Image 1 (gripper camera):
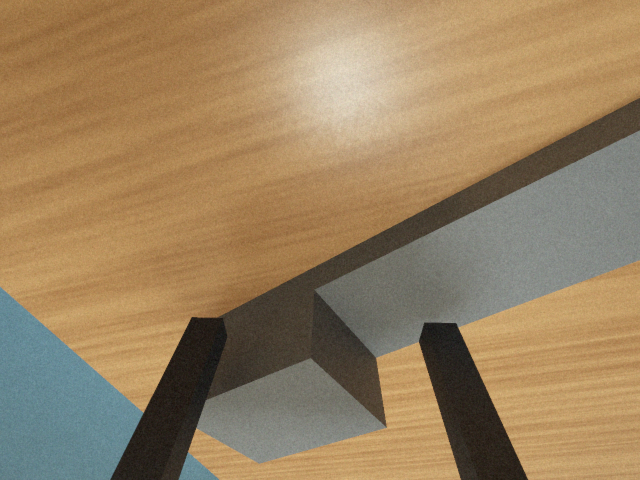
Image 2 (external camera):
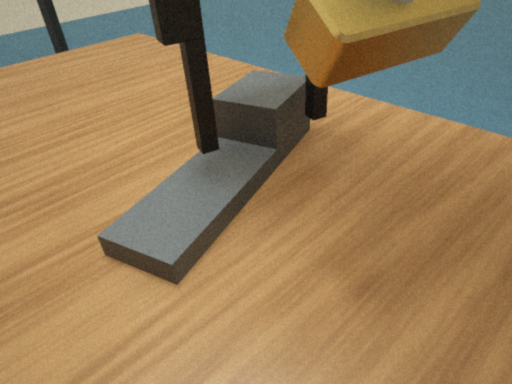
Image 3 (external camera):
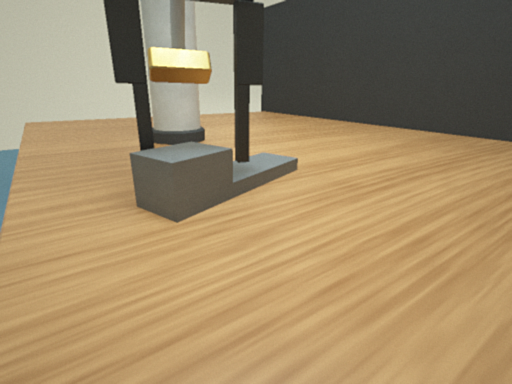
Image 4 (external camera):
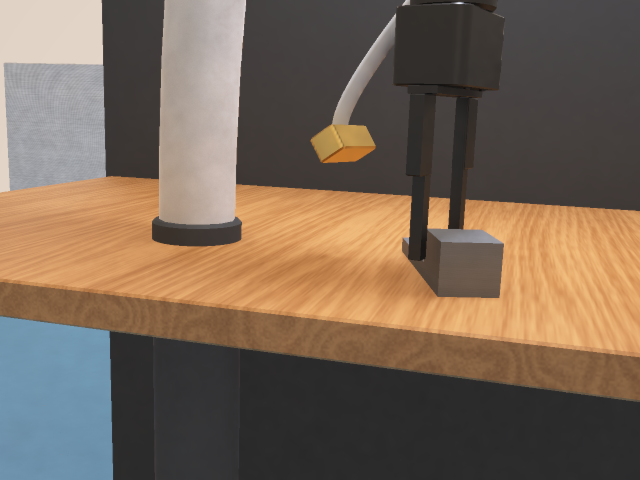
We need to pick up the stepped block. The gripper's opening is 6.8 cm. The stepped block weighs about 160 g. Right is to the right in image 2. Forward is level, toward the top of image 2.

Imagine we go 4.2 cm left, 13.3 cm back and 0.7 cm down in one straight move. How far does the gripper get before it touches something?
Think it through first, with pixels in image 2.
Path of the gripper's tip: [264, 131] to [160, 317]
Height above the table: 2.3 cm to 1.6 cm
Nothing is in the way.
Answer: All the way
